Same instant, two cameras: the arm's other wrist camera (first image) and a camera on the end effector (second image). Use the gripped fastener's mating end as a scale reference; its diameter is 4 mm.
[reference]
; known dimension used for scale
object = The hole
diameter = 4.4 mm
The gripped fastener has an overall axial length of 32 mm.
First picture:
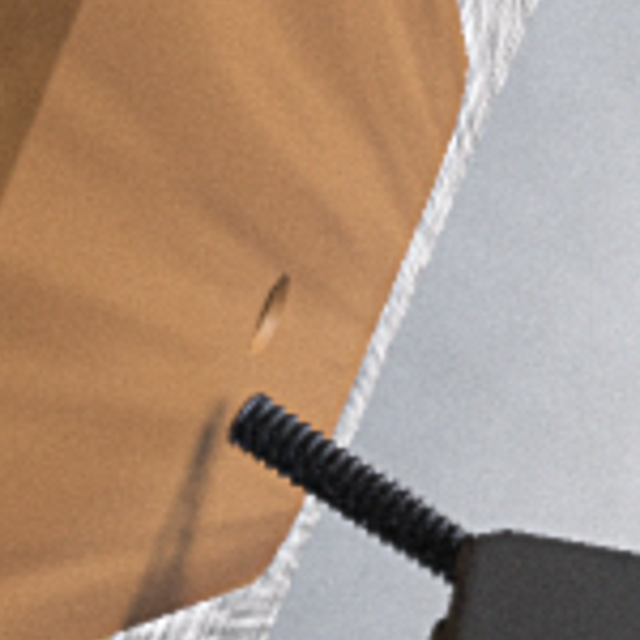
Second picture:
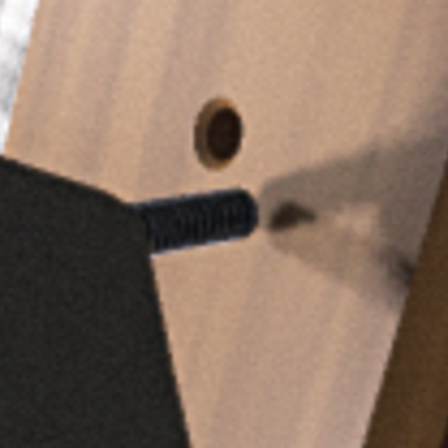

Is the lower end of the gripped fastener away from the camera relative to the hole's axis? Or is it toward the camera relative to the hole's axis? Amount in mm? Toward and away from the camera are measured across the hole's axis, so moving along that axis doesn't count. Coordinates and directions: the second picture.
Toward, 5 mm
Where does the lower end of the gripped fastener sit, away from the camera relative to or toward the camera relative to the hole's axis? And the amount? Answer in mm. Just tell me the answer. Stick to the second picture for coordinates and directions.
Toward, 5 mm
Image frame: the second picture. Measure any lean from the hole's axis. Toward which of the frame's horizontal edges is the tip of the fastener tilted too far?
Toward the top edge
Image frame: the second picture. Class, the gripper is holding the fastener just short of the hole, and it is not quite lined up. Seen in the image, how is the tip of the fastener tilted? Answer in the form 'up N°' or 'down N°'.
up 8°
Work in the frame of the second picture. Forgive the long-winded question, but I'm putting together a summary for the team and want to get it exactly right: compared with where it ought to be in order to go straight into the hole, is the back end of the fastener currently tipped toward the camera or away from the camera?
Toward
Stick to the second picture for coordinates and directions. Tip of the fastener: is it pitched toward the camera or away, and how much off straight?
Away, 9°
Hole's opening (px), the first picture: (270, 314)
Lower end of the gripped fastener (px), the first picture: (244, 416)
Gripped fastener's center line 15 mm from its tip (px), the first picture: (441, 547)
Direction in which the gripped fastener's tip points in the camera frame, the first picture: [-0.84, -0.55, 0.03]
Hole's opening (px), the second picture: (217, 133)
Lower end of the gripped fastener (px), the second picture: (240, 213)
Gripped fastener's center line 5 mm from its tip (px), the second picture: (195, 220)
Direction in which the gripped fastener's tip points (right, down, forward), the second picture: [0.75, -0.07, 0.66]
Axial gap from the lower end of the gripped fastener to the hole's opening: 2 mm
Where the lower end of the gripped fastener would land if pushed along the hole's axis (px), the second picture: (258, 214)
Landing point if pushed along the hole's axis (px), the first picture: (217, 405)
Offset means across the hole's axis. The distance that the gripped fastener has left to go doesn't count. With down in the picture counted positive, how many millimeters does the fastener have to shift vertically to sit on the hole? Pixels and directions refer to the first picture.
-7 mm
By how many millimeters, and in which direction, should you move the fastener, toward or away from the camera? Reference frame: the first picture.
4 mm away from the camera
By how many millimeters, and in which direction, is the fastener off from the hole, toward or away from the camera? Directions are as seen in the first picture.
4 mm toward the camera
